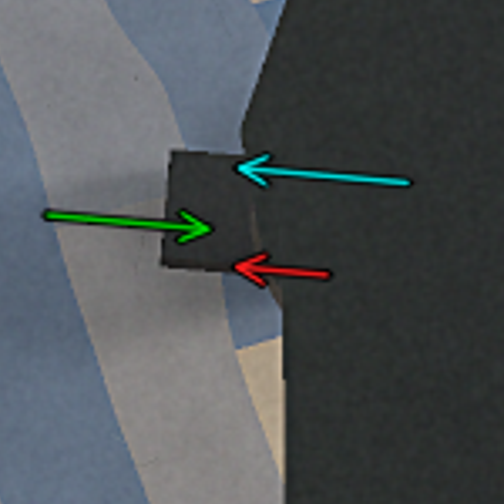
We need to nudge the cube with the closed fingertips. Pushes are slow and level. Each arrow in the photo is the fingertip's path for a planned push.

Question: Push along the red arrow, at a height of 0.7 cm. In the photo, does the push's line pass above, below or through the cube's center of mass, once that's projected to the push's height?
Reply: Below it

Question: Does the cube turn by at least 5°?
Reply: Yes
